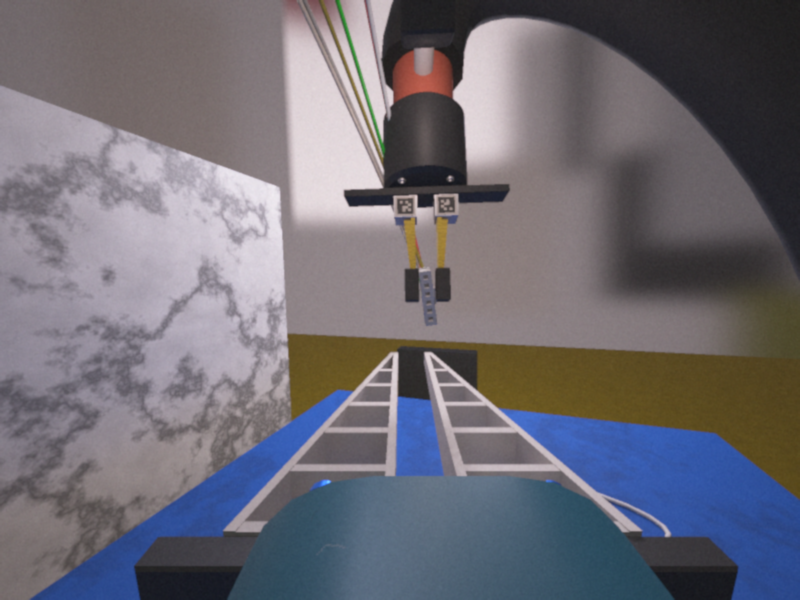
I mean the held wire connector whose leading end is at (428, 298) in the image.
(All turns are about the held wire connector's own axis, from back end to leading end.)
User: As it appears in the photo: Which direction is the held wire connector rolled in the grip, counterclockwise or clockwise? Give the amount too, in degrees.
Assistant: 6 degrees counterclockwise
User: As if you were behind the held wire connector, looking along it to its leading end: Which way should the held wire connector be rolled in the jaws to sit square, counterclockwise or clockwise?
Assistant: Counterclockwise
